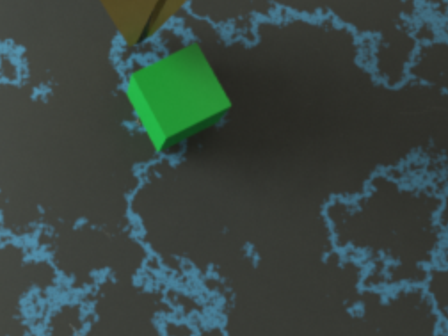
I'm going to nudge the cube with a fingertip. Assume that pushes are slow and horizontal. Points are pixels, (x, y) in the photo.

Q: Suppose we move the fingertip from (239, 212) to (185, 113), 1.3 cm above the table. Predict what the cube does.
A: It slides along with almost no turn.

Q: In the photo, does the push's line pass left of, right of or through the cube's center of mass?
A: Through it

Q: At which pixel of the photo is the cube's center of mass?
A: (176, 99)

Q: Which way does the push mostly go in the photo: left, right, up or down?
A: up
